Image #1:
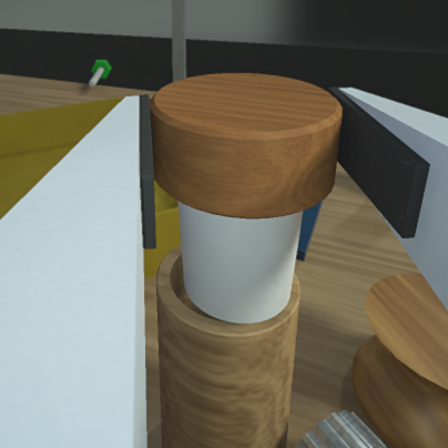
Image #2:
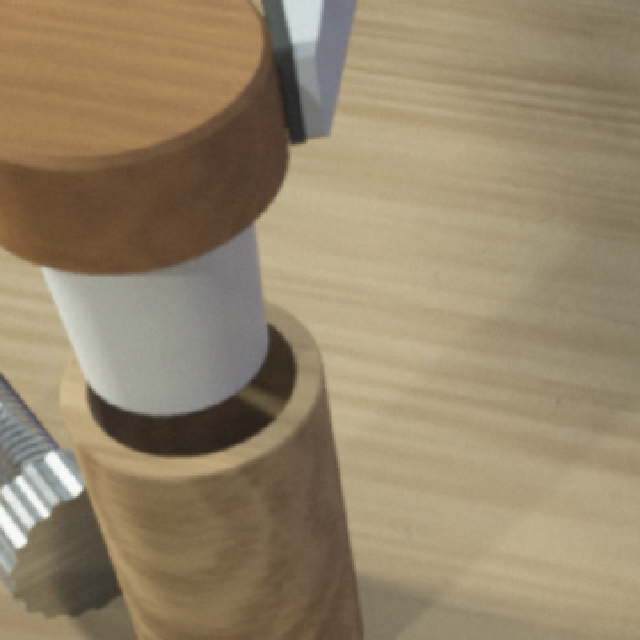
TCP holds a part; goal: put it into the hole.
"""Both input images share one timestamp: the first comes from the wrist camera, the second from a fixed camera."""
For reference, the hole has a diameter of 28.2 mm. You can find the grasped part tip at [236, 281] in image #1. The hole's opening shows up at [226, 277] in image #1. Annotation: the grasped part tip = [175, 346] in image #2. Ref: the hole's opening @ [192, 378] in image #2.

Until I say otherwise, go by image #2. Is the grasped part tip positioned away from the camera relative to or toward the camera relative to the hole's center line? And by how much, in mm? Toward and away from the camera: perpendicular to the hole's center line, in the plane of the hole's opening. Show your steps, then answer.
Image #2: bottom at [175, 346], hole at [192, 378]
Image #1: bottom at [236, 281], hole at [226, 277]
Let g be the gap along the axis, d the offset away from image #2's camera, and s the offset to the right in image #2
s ≈ -1.1 mm
In image #2 it looks 4.7 mm out along the axis: 0.71 g + 0.71 d = 4.7
In image #1 it looks -0.8 mm out along the axis: 0.76 g - 0.62 d - 0.18 s = -0.8
Solving: g = 2.3 mm, d = 4.4 mm
Final answer: away, 4.4 mm
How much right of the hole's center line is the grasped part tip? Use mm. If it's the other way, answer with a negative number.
-1.1
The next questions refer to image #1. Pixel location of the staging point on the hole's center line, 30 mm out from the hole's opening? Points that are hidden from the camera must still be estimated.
[229, 169]
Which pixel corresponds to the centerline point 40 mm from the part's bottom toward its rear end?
[241, 127]
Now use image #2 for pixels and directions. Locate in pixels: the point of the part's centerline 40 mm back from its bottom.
[113, 101]
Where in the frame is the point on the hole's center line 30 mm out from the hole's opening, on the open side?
[149, 205]
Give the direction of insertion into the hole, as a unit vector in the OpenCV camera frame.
[0.01, 0.61, 0.79]
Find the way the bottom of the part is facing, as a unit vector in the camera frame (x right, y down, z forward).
[0.01, 0.61, 0.79]
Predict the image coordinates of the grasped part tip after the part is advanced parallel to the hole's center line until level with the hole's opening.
[178, 358]
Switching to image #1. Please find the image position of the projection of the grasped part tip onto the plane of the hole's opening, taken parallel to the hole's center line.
[235, 289]
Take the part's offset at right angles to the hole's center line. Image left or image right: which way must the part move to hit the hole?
Image left
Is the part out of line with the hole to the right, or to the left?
right
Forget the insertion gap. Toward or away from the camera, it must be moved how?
Away from the camera
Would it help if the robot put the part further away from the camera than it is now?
Yes
